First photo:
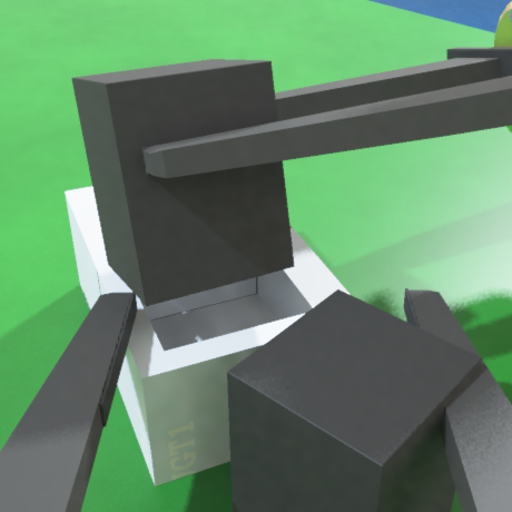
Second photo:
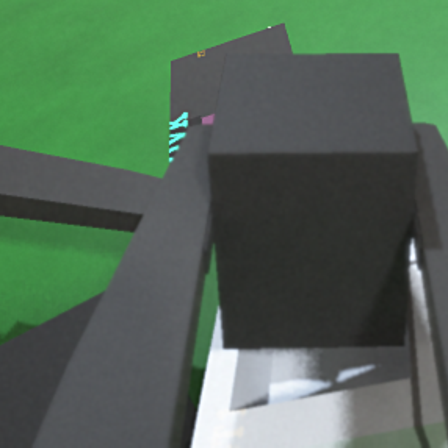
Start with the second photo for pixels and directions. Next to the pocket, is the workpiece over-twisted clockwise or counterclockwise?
counterclockwise
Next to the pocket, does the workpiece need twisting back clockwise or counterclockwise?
clockwise
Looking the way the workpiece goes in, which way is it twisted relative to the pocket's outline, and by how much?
Counterclockwise, 3°
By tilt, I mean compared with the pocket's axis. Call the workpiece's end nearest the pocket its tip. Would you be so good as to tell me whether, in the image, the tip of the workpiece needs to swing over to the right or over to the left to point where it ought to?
It needs to swing 16° over to the right.
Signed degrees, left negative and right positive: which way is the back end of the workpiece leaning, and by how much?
+16°
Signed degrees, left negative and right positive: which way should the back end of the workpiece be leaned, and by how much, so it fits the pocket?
-16°
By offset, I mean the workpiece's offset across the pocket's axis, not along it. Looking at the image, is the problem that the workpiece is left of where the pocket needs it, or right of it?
It's right of it.
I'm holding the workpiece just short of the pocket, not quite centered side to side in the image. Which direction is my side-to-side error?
Rightward.
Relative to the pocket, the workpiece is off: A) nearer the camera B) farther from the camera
B
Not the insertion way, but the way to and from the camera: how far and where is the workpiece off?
3.9 mm too far from the camera
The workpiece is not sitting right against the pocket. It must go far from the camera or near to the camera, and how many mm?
Near to the camera, by 3.9 mm.
